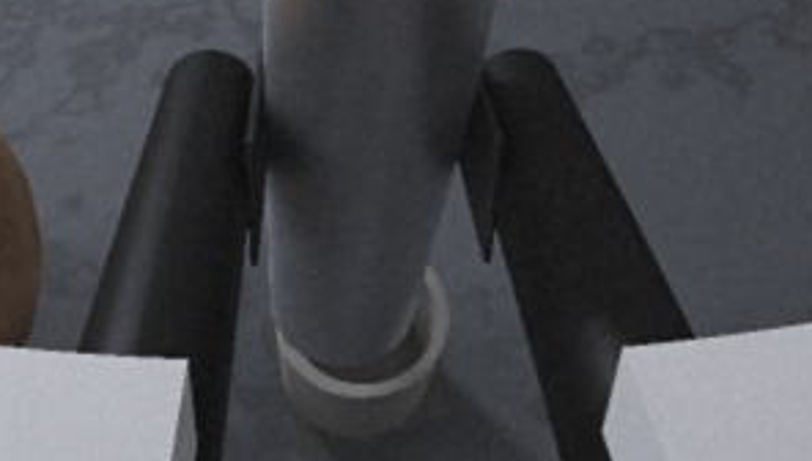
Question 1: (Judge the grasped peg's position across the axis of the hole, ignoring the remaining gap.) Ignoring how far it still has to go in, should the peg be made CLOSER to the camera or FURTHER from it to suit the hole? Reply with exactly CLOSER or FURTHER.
FURTHER
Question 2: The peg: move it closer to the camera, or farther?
Farther
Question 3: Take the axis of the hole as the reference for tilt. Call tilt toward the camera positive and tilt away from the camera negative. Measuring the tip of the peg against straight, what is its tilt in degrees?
+5°
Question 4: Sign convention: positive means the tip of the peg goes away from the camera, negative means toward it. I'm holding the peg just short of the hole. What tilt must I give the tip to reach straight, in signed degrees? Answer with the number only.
5
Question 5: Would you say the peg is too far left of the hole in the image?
Yes
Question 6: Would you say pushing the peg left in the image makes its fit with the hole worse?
Yes
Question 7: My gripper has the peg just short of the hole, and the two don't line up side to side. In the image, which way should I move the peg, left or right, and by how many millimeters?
Right, 4.1 mm
